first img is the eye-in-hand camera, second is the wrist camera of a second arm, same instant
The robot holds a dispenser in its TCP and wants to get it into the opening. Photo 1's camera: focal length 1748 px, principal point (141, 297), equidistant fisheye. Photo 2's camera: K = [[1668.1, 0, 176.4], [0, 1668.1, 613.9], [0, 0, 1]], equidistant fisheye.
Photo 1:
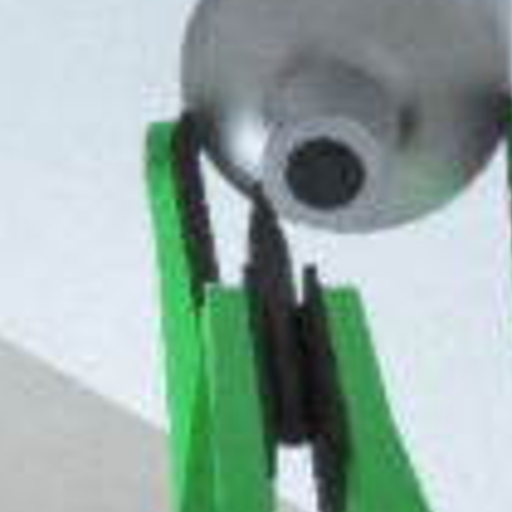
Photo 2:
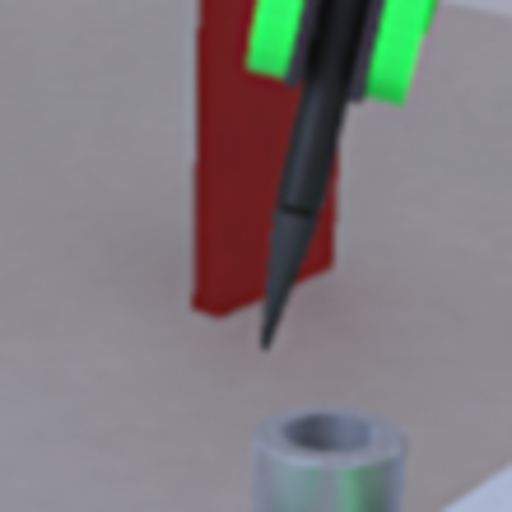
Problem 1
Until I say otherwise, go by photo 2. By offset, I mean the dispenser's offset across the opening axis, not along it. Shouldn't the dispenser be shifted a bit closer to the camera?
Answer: Yes
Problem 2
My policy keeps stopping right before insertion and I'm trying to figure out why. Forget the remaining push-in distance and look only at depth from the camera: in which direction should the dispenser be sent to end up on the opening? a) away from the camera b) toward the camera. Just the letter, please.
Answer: b
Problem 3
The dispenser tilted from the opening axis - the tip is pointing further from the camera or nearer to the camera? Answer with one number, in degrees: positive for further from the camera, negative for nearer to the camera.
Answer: 0
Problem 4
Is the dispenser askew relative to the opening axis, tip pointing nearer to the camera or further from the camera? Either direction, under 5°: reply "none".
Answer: none
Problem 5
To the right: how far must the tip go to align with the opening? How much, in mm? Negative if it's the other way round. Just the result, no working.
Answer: 8
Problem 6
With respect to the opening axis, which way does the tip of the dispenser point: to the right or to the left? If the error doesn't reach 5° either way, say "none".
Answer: left
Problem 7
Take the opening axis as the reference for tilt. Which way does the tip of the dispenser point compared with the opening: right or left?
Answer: Left
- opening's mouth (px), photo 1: (324, 174)
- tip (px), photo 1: (257, 184)
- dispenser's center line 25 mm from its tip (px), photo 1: (272, 280)
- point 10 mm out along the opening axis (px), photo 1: (317, 209)
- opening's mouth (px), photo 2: (329, 432)
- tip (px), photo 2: (264, 349)
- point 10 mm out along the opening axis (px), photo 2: (332, 350)
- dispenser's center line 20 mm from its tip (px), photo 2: (303, 184)
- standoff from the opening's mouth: 9 mm
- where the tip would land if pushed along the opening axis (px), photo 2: (262, 420)
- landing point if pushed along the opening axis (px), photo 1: (266, 154)
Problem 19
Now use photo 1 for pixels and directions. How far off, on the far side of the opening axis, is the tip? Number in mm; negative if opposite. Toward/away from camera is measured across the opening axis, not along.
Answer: -1
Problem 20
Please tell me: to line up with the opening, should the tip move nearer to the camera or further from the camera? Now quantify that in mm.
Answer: 1 mm further
